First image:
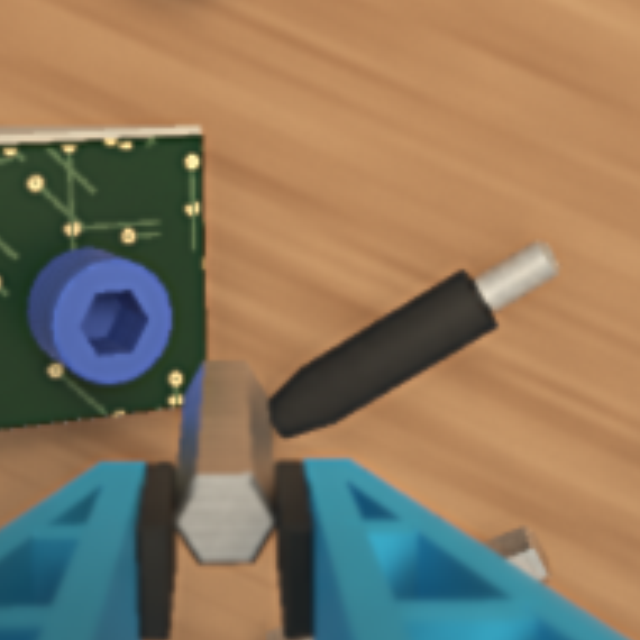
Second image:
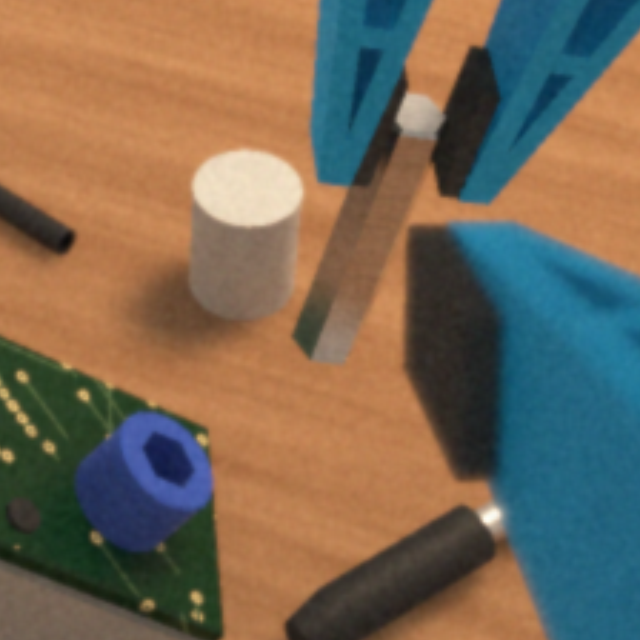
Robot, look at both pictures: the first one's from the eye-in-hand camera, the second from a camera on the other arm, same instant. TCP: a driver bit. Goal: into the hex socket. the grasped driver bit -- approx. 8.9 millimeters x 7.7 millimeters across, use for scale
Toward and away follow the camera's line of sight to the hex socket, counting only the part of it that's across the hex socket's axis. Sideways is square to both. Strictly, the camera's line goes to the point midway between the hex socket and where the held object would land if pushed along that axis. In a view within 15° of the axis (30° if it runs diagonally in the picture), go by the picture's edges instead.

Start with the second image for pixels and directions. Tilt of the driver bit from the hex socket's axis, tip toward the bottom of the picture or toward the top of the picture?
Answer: Down
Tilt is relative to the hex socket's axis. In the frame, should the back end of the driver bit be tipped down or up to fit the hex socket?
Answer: down
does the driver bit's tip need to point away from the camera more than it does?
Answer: no
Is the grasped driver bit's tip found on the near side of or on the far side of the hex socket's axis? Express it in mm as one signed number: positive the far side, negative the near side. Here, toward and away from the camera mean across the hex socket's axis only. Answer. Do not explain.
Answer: -0.9
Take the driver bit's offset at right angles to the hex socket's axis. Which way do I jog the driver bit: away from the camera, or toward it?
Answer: away
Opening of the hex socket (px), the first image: [114, 323]
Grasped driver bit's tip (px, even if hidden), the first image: [225, 394]
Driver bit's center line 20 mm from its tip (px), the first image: [225, 446]
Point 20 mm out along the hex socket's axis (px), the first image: [172, 354]
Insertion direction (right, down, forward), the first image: [-0.39, -0.21, 0.90]
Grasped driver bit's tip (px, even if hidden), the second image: [322, 343]
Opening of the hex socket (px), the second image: [169, 459]
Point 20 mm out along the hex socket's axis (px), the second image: [256, 381]
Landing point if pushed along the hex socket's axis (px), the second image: [175, 473]
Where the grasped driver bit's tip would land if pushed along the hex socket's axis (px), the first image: [123, 337]
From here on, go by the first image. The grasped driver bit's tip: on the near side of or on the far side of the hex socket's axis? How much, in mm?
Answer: 2.0 mm to the far side
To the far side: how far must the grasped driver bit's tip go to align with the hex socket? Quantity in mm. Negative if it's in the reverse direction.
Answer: -2.0
